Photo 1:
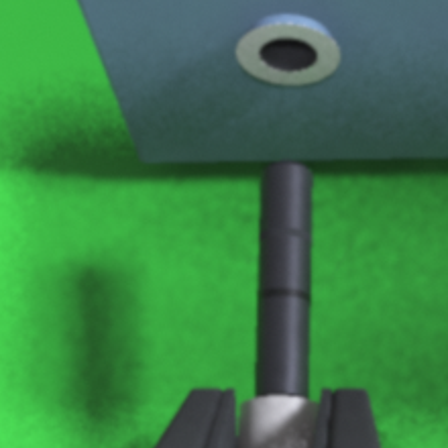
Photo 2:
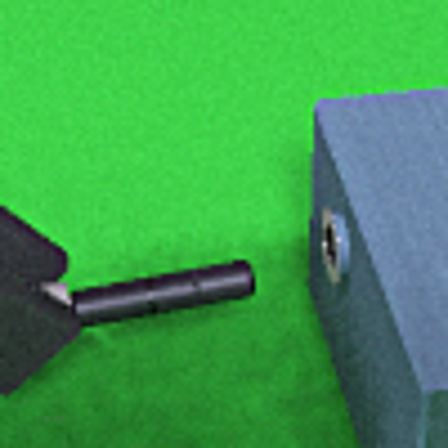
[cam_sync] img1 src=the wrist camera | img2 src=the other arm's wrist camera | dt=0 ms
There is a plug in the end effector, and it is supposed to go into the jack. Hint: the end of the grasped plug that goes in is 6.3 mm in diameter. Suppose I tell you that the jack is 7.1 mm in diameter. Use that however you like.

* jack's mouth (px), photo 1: (288, 54)
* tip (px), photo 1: (287, 168)
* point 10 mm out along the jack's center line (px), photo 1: (286, 127)
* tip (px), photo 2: (253, 277)
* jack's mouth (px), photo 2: (330, 246)
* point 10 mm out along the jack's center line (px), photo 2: (269, 252)
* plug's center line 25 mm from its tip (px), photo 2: (101, 305)
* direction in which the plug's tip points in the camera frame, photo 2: [0.98, -0.18, 0.04]
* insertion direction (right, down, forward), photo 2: [0.99, -0.11, 0.10]
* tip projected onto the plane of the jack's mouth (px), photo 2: (328, 268)
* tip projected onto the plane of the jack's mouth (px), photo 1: (289, 78)

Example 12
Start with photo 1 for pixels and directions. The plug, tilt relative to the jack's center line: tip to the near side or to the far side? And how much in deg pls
near side, 5 degrees

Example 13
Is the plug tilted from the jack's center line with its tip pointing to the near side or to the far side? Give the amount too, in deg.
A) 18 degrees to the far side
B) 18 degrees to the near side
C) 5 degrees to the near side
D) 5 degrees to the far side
C

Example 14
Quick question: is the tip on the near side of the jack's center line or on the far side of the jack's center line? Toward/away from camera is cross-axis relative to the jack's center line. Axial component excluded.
far side

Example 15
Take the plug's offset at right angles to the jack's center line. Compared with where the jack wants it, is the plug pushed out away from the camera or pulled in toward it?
Pushed out

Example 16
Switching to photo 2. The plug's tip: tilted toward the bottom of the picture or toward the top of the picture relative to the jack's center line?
up

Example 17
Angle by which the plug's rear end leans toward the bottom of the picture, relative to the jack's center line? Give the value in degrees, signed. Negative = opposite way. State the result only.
4

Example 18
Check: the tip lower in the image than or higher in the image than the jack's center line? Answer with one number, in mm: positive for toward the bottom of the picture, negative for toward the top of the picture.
3.6

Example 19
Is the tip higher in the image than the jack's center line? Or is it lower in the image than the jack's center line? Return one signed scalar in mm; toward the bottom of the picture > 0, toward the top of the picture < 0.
3.6
